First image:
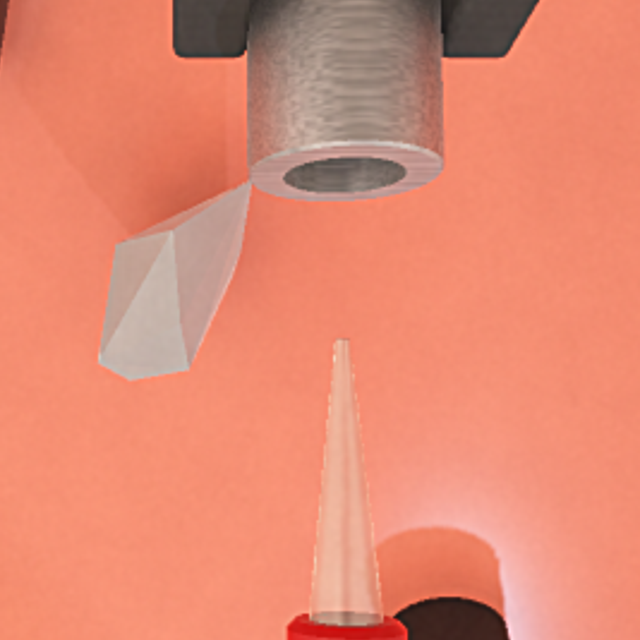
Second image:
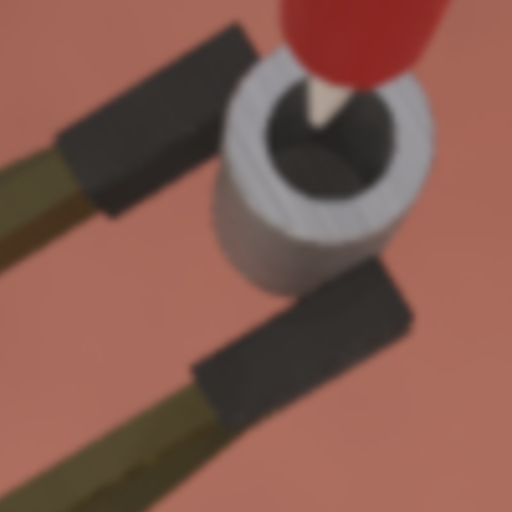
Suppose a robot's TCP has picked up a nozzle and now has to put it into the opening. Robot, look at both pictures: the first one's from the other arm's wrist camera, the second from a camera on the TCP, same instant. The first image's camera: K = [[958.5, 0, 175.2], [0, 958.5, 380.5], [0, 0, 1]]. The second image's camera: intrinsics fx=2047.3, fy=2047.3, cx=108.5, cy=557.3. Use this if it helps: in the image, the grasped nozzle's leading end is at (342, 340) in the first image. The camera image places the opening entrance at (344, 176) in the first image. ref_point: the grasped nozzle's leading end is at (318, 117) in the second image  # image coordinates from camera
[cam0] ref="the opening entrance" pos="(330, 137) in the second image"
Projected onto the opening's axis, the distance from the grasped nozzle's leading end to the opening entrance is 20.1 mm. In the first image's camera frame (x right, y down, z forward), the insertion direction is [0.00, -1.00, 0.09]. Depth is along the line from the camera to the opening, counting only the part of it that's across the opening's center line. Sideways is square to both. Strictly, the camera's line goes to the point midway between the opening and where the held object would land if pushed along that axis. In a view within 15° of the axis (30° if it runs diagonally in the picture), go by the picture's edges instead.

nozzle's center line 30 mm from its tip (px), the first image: (346, 612)
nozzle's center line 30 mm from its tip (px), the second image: (354, 19)
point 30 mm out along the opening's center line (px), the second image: (363, 52)
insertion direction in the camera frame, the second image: [0.01, 0.06, 1.00]
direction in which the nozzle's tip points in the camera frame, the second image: [0.00, 0.06, 1.00]
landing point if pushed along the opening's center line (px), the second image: (300, 168)
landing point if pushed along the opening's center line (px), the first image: (339, 164)

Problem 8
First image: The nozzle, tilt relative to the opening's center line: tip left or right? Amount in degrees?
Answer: 0°

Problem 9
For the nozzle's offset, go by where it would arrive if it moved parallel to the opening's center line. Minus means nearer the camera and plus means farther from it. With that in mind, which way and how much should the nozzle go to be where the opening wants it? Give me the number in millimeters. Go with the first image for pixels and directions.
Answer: +5 mm

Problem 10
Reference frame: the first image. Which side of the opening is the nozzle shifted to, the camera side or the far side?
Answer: The camera side, 5 mm.

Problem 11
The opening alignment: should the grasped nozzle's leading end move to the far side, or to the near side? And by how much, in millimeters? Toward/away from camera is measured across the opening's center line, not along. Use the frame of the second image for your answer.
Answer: far side, 4 mm

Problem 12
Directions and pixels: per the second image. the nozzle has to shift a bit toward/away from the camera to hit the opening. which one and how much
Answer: away, 4 mm
